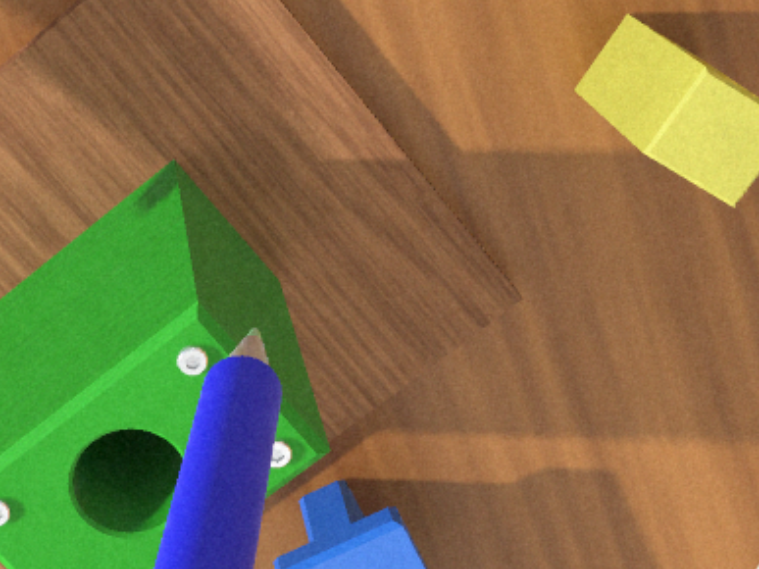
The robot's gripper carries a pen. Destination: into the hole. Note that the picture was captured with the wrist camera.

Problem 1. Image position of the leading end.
(255, 331)
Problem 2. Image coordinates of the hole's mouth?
(130, 483)
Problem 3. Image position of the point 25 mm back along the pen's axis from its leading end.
(236, 418)
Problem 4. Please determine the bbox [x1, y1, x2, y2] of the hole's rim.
[72, 431, 188, 534]
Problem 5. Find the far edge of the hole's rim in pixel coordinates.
(138, 534)
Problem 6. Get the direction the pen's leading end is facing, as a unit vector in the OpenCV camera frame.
[0.18, -0.37, 0.91]
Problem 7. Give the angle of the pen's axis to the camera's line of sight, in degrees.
24
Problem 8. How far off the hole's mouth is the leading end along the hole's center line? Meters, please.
0.0107 m
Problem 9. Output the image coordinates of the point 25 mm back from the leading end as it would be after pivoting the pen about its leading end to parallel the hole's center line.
(275, 415)
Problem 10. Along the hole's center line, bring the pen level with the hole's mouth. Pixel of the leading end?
(247, 300)
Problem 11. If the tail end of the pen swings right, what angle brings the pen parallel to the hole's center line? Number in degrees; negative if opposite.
10
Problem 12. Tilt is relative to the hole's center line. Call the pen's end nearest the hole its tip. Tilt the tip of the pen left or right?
Left
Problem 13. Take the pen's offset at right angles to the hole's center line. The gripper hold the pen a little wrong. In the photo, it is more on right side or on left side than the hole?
Right side
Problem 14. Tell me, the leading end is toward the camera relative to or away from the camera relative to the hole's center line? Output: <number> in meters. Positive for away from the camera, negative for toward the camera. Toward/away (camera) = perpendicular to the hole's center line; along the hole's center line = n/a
-0.0247
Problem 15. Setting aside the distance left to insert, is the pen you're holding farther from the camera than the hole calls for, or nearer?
Nearer
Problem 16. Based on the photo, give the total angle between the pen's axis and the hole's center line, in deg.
10
